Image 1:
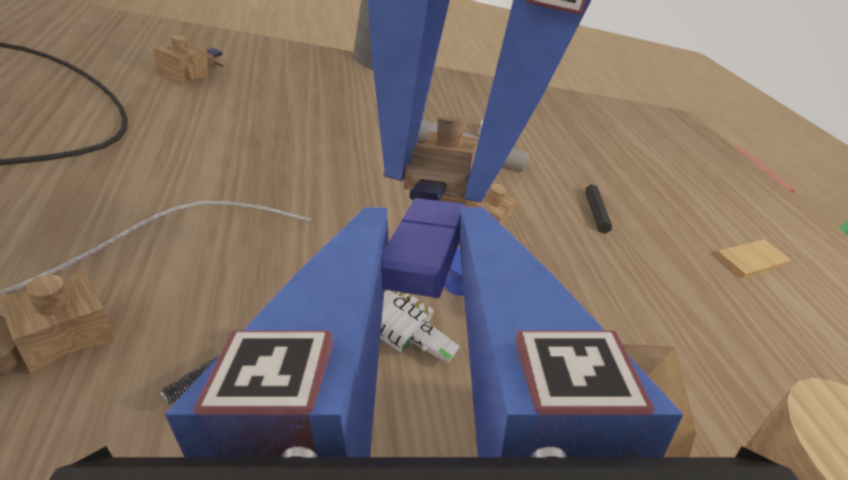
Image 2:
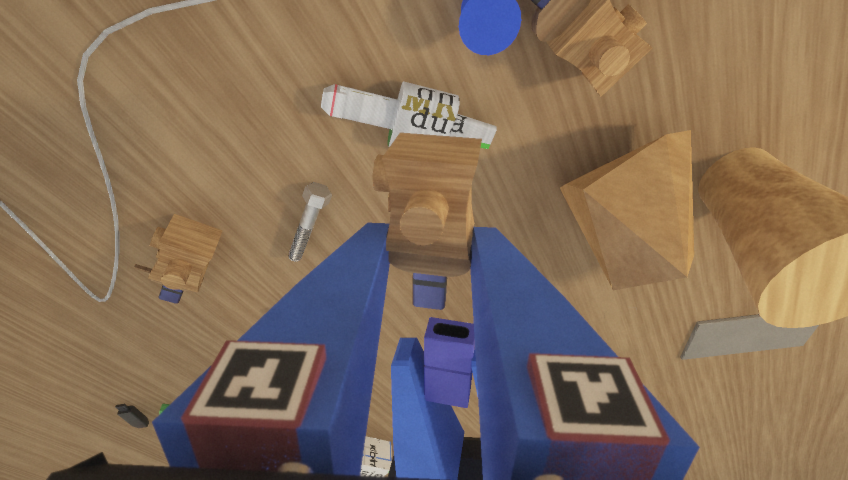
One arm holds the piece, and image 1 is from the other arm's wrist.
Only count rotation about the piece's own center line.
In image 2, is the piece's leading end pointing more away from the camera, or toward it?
Away

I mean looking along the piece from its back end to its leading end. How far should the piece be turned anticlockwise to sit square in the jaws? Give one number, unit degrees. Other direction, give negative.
8
